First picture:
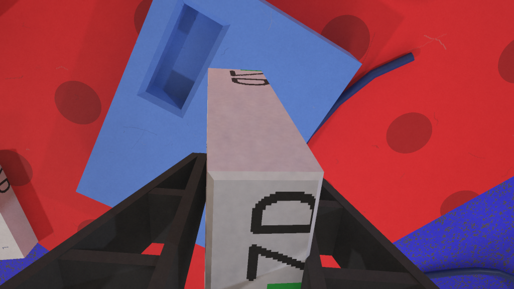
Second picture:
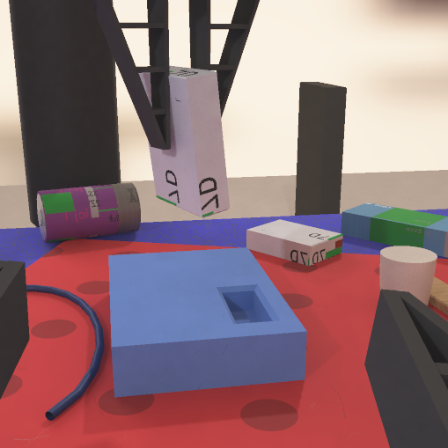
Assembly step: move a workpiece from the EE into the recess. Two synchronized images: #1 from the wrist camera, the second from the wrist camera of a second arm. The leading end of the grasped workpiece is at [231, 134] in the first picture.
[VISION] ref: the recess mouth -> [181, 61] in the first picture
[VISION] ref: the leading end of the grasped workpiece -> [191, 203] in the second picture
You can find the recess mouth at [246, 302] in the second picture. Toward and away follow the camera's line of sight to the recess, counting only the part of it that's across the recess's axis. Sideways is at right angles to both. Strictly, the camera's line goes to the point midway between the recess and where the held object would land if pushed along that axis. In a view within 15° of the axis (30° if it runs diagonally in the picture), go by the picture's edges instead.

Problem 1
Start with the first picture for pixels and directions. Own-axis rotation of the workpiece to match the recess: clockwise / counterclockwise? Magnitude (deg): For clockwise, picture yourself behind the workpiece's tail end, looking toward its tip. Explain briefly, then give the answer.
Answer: Across its tip, its midline runs from [209, 134] to [253, 134]
Matched to the recess, that would run from [211, 125] to [250, 143]
So it's rolled about 25° counterclockwise
=> clockwise, 25 deg
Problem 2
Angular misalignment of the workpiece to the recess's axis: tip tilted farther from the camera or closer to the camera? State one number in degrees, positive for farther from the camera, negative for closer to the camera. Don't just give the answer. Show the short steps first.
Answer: Tip at [231, 134]
30 mm back along its center line: [242, 203]
If it were straight, that would be at [216, 207]
The difference has a component of 13.9 px closer to the camera
At about 5.02 px/mm, that's 13.9 / 5.02 = 2.8 mm
Its tail end leans asin(2.8 / 30) = 5° that way, so its tip points farther from the camera
=> 5
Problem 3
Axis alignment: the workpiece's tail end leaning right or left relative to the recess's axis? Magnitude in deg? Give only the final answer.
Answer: right, 6 deg
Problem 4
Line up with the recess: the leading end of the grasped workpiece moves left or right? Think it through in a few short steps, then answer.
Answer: Tip at [231, 134], recess at [181, 61]
Gap along the axis ≈ 43.4 mm
Pushed straight in, it lands at [241, 84]
Its miss has a component of 64.0 px right
Scale that way ≈ 2.89 px/mm
Offset = 64.0 / 2.89 = 22.1 mm
=> left
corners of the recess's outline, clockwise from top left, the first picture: [183, 3], [222, 26], [179, 111], [143, 93]
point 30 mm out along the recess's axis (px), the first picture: [158, 86]
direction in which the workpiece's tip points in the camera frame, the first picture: [-0.13, -0.41, 0.90]
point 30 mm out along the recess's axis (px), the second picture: [247, 232]
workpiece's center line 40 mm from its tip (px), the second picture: [178, 97]
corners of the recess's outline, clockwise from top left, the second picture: [221, 288], [254, 286], [274, 318], [237, 321]
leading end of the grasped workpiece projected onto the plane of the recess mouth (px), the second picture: [193, 309]
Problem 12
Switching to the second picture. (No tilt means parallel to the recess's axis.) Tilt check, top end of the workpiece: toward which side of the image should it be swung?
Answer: Right
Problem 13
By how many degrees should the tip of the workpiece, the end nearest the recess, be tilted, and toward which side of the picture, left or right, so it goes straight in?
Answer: 5° to the left
